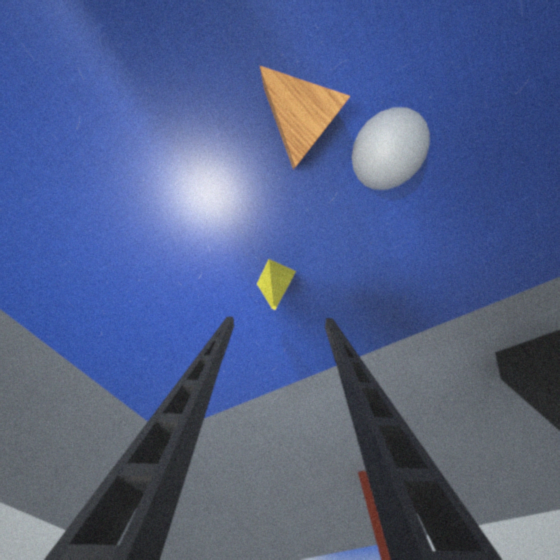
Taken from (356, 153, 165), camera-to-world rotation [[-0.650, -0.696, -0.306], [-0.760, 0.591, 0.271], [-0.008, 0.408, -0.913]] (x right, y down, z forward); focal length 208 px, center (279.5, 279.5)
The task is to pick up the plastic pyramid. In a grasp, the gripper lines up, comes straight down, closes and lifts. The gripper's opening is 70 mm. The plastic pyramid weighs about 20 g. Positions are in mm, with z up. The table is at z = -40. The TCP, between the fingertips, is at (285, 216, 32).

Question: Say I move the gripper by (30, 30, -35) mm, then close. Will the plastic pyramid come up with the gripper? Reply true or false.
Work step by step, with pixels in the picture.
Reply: Open fingertips: (196, 295) and (272, 297)
Their height above the table: 38 mm
Way in: a finger hits the plastic pyramid at (272, 308).
Answer: false
